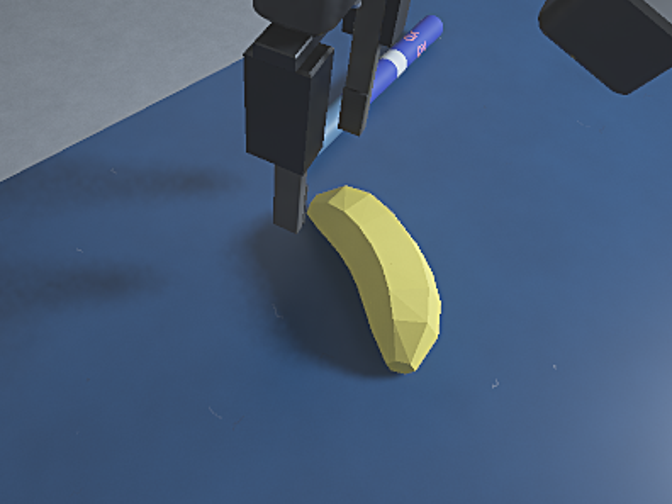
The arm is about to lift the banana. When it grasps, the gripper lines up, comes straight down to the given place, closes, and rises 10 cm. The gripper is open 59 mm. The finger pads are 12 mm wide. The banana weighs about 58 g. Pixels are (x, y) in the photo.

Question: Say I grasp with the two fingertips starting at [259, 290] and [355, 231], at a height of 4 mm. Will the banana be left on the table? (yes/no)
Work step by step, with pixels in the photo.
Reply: Way in: a finger hits the banana at [370, 207].
Answer: yes
